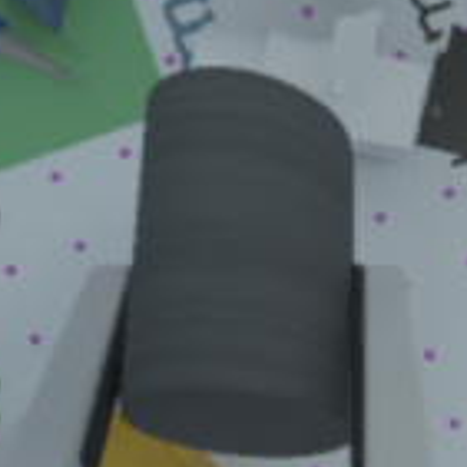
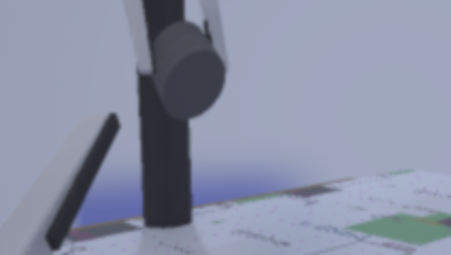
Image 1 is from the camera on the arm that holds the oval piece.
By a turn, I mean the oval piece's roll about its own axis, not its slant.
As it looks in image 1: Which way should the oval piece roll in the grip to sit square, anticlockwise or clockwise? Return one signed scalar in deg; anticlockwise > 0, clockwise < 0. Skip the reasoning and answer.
-24
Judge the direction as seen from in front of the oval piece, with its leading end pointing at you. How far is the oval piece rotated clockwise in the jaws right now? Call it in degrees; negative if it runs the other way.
24
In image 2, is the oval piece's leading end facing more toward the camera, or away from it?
Toward
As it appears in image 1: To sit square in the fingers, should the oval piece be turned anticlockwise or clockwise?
Clockwise
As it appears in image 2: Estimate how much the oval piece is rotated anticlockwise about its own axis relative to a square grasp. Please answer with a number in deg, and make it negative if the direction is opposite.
-24
